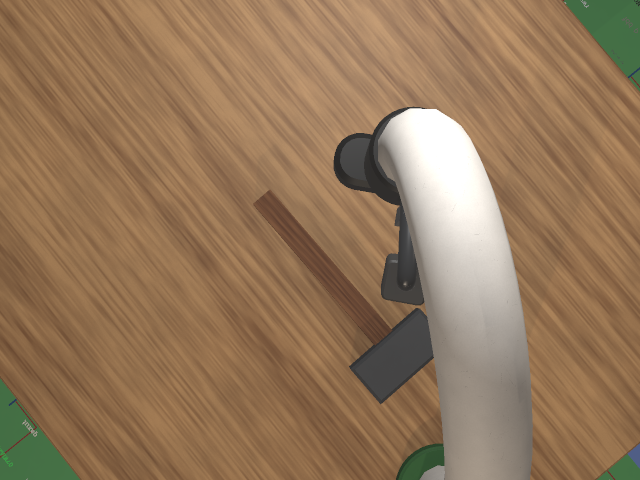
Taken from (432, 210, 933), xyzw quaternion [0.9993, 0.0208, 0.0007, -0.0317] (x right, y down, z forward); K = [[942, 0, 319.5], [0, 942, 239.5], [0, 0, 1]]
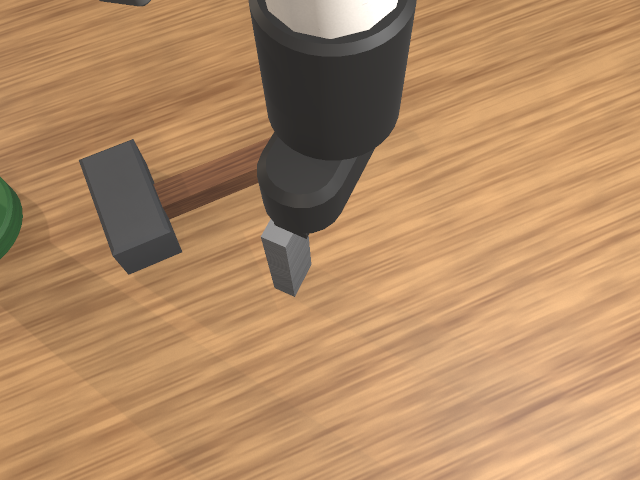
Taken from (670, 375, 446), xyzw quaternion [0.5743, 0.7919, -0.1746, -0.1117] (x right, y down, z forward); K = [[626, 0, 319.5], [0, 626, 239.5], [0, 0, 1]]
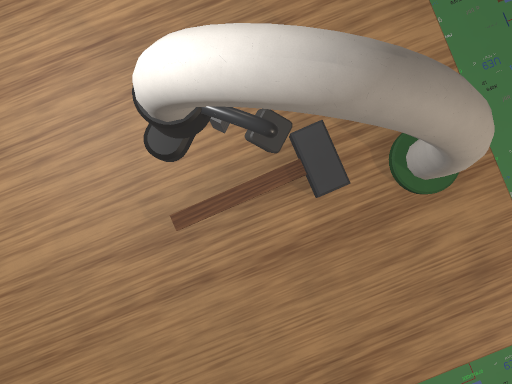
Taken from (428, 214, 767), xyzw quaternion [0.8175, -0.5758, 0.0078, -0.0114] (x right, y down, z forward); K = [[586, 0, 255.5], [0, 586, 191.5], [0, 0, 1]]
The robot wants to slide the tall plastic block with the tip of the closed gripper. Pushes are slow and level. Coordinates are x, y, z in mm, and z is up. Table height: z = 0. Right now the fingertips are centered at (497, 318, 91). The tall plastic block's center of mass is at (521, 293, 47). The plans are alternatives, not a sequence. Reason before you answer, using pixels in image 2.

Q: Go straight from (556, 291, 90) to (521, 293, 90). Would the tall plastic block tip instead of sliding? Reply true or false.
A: Center of mass: (288, 252)
Path: (261, 275) to (283, 225)
The push is 90 mm up, and the edge of the base is 14 mm past the center of mass.
Tipping takes table friction over about 0.2, and most tables have more.
Answer: true

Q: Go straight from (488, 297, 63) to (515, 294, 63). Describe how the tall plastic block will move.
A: Center of mass: (288, 252)
Path: (308, 203) to (290, 236)
The push is 63 mm up, and the edge of the base is 14 mm past the center of mass.
Tipping takes table friction over about 0.2, and most tables have more.
Answer: It starts to tip over.
